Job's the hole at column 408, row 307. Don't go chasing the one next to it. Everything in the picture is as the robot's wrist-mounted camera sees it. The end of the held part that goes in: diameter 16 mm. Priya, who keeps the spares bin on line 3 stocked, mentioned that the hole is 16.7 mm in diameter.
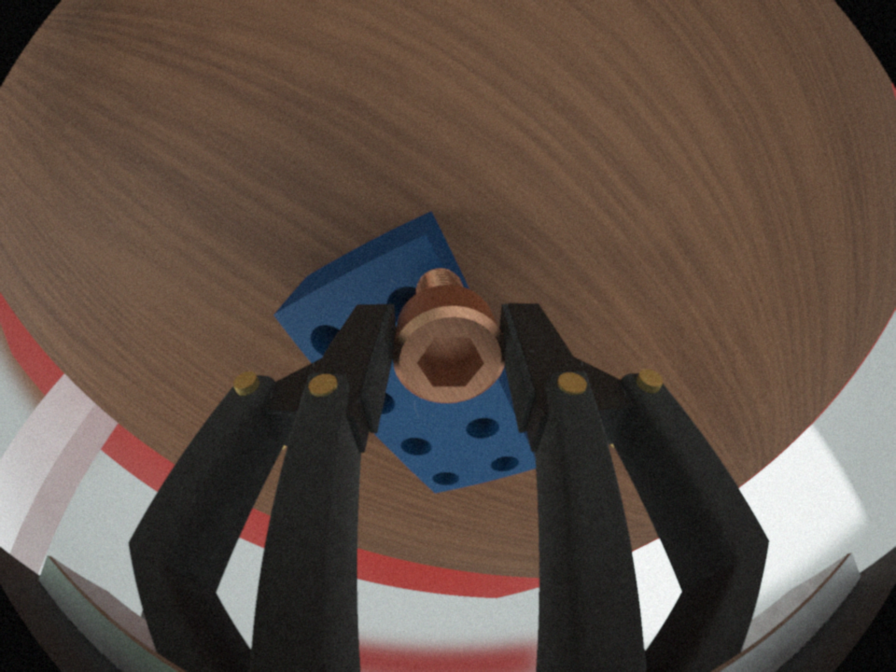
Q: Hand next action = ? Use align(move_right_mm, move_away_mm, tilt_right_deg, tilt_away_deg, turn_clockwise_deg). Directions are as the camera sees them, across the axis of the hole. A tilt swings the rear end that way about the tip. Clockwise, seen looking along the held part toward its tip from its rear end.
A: align(-9.7, 10.3, -3, 6, 0)
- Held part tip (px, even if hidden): [439, 289]
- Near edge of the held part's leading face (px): [442, 269]
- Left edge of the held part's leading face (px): [418, 287]
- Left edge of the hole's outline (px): [386, 304]
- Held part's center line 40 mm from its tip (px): [449, 351]
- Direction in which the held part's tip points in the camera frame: [-0.08, -0.47, 0.88]
